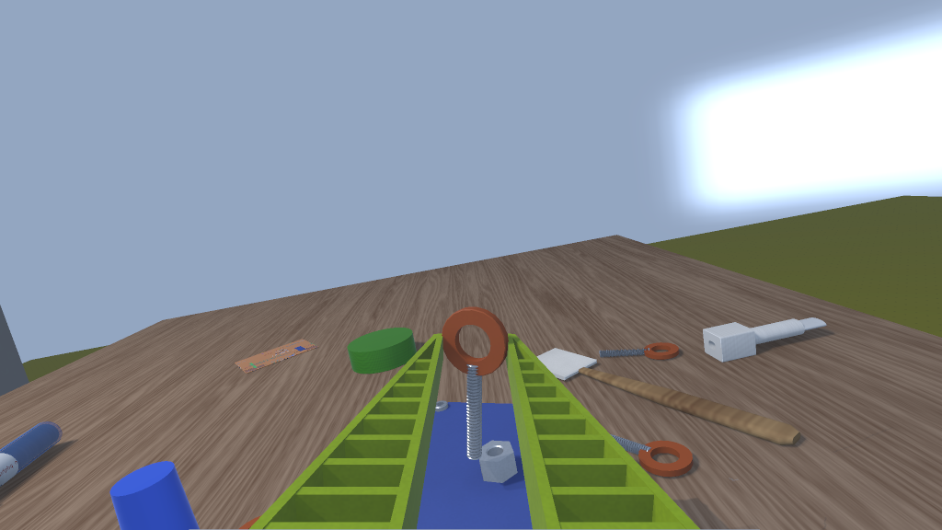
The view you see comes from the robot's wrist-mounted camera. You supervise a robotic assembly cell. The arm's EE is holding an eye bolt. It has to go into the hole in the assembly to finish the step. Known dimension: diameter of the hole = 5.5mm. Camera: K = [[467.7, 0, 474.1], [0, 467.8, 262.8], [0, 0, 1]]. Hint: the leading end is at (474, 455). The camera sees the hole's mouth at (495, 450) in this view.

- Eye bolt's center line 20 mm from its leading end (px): (474, 398)
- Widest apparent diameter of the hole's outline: 16 px
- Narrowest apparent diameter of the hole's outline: 9 px
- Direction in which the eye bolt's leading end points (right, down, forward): [0.00, 0.98, 0.19]
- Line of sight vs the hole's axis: 58°
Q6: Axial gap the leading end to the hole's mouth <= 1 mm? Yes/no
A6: No
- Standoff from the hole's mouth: 5 mm
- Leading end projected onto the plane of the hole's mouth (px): (476, 468)
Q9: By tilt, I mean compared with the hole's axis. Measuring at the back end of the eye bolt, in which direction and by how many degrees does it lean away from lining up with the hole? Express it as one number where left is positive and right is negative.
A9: -10°
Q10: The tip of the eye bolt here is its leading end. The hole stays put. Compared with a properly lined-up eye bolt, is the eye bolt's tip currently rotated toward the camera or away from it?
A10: The tip is rotated 2° away from the camera.
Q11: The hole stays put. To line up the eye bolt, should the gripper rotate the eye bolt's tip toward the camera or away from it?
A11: Rotate the tip 2° toward the camera.
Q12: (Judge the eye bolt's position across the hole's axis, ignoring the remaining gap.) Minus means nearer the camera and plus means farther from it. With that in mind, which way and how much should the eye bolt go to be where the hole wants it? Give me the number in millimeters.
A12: +8 mm
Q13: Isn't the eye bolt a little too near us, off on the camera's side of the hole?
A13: Yes
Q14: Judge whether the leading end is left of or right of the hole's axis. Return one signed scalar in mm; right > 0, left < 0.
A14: -7
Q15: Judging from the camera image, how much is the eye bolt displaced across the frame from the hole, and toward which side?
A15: 7 mm toward the left
